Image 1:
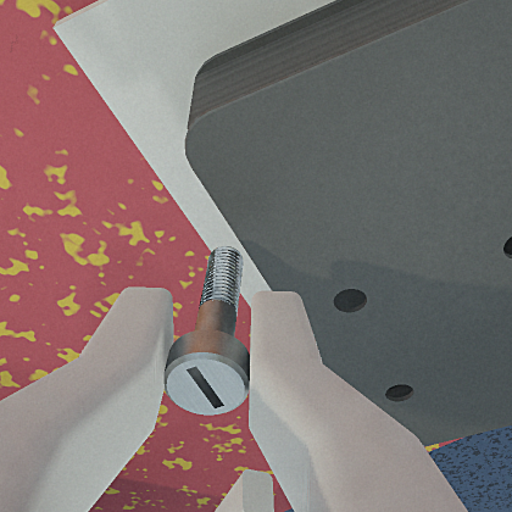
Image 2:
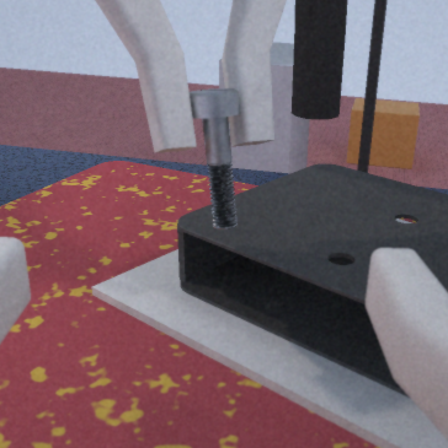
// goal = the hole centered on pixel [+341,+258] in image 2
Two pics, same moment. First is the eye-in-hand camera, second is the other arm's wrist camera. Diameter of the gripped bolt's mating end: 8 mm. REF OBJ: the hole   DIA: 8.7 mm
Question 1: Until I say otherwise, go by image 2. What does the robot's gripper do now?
Tilt the gripped bolt's back end 6° right and 7° closer to the camera, pivoting on its leading end. Move the gripped bolt 37.0 mm right and 3.8 mm closer to the camera. Then guide it straight in.
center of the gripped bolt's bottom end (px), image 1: (226, 260)
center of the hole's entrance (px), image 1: (350, 300)
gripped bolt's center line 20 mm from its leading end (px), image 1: (217, 314)
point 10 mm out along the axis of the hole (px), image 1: (353, 329)
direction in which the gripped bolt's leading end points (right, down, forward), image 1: [-0.01, -0.61, 0.79]
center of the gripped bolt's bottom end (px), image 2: (225, 225)
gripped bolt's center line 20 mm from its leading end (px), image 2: (219, 163)
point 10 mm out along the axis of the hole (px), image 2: (344, 230)
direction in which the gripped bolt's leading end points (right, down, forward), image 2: [0.06, 0.93, 0.36]
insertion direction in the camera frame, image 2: [-0.05, 0.88, 0.46]
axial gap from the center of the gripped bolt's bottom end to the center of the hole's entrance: 7.8 mm
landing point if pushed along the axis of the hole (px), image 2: (225, 248)
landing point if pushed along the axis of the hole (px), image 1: (227, 237)

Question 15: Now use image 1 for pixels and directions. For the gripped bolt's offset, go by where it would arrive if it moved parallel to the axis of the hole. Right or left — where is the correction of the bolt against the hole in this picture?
Right

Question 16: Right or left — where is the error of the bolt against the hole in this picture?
Left

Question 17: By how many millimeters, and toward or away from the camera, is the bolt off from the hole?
22.6 mm toward the camera.

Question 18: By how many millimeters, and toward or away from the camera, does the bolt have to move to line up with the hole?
22.6 mm away from the camera.
